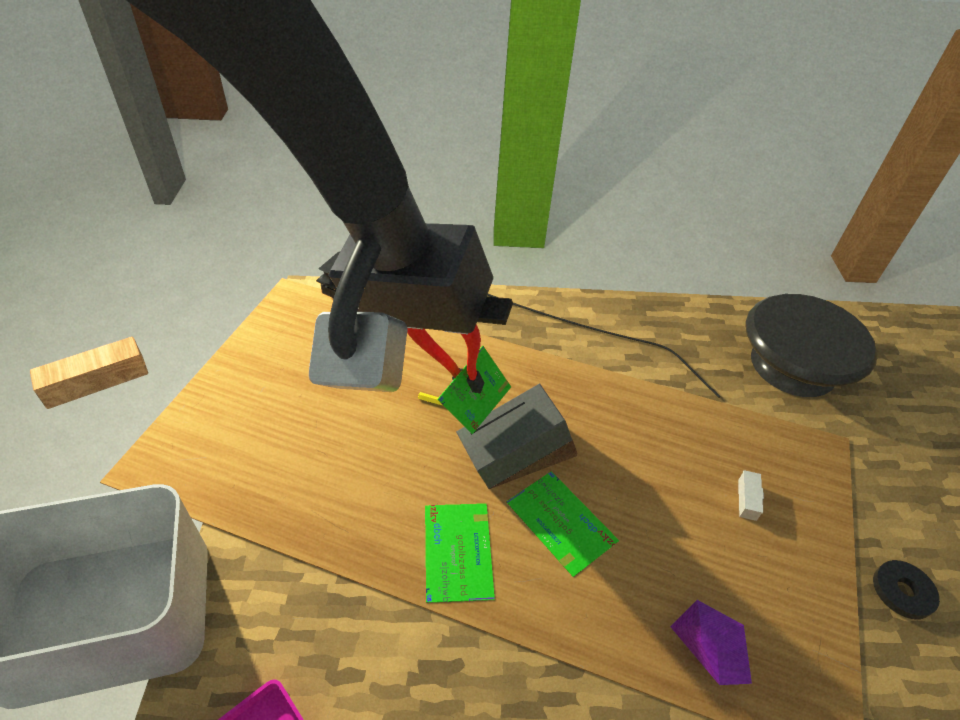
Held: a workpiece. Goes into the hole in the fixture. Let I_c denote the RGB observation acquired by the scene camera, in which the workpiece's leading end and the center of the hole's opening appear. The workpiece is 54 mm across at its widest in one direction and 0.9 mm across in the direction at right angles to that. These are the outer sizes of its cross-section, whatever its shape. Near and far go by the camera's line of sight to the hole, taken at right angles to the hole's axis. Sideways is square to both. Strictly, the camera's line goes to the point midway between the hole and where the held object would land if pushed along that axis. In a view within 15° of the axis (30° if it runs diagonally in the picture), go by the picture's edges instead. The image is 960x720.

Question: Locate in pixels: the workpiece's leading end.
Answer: (491,410)

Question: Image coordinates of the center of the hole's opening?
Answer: (497,418)

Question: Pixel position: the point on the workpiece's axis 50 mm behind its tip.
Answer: (474,389)

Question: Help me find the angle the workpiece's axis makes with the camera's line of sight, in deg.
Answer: 26 degrees

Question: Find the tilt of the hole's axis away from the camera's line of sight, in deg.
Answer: 32 degrees

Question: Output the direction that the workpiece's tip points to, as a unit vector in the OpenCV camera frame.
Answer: [0.31, 0.41, 0.86]

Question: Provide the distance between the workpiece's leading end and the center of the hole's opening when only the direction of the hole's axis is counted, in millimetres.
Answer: 12.5 mm

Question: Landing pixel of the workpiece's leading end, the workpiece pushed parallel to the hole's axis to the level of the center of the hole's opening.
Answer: (495,417)

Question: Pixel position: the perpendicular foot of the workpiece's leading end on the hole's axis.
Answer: (494,411)

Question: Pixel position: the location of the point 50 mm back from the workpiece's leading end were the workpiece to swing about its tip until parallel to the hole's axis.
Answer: (476,380)

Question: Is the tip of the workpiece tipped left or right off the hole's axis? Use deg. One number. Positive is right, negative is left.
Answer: +5

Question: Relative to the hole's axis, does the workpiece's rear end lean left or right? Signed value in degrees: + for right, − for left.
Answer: -5

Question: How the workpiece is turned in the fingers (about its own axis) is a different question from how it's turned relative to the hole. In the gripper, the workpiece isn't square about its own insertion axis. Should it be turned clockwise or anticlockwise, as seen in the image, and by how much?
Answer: anticlockwise, 26°

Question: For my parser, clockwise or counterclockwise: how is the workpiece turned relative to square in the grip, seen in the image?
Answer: clockwise

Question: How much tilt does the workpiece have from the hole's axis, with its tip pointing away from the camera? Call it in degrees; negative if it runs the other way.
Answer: +8

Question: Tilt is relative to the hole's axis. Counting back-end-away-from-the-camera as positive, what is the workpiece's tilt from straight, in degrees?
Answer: -8 degrees

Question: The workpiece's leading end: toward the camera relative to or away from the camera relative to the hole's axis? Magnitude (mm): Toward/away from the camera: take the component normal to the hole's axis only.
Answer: Away, 2.1 mm

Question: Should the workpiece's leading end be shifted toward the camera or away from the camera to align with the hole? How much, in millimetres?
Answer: Toward, 2.1 mm

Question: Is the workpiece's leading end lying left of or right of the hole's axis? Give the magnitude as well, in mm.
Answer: Left, 1.5 mm

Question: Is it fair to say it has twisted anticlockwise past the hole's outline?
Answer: Yes

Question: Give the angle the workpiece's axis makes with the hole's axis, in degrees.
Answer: 9 degrees
